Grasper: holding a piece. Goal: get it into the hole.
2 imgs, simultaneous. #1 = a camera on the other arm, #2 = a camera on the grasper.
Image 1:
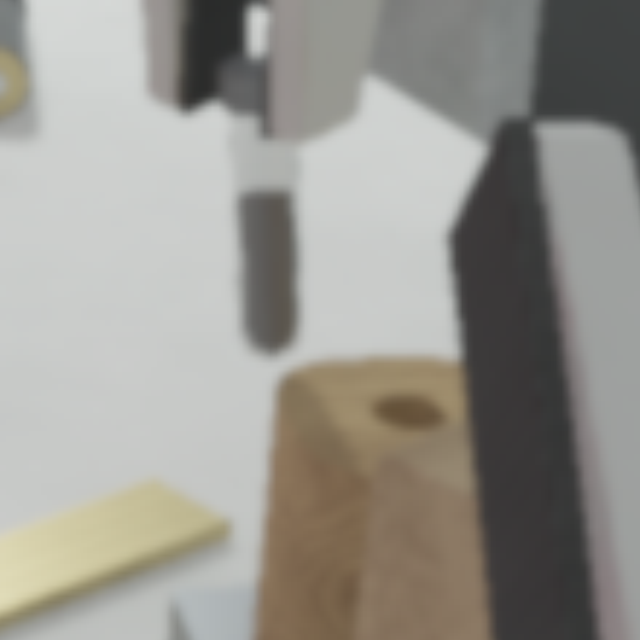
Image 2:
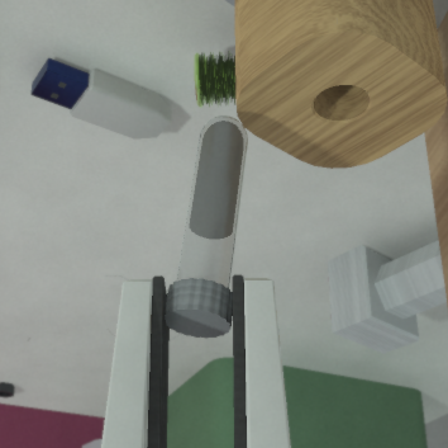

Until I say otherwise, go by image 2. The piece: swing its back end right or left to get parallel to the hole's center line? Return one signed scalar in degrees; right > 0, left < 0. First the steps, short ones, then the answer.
Tip at (226, 121)
30 mm back along its center line: (204, 274)
If it were straight, that would be at (227, 274)
The difference has a component of 23.5 px left
At about 6.31 px/mm, that's 23.5 / 6.31 = 3.7 mm
Its back end leans asin(3.7 / 30) = 7° that way, so its tip points right
Answer: 7
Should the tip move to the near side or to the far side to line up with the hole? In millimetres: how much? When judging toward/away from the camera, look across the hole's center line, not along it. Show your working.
Image 2: tip at (226, 121), hole at (341, 104)
Image 1: tip at (271, 357), hole at (410, 411)
Let g be the gap along the axis, d the offset away from image 2's camera, and s the offset to the right in image 2
s ≈ -20.0 mm
In image 2 it looks 0.5 mm out along the axis: 0.78 g + 0.62 d + 0.05 s = 0.5
In image 1 it looks 4.9 mm out along the axis: 0.9 g - 0.4 d - 0.18 s = 4.9
Solving: g = 1.6 mm, d = 0.4 mm
Answer: 0.4 mm to the near side
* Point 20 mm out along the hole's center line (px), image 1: (426, 264)
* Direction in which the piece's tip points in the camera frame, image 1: [0.09, 0.95, 0.31]
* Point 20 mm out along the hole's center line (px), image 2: (349, 203)
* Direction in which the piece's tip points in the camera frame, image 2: [0.11, -0.90, 0.43]
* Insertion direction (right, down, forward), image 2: [-0.01, -0.90, 0.44]
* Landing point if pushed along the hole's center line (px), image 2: (226, 113)
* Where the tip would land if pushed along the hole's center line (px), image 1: (270, 369)
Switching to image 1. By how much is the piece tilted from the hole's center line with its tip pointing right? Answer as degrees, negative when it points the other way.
6
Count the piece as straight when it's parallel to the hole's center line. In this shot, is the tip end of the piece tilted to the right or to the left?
It's tilted to the right.
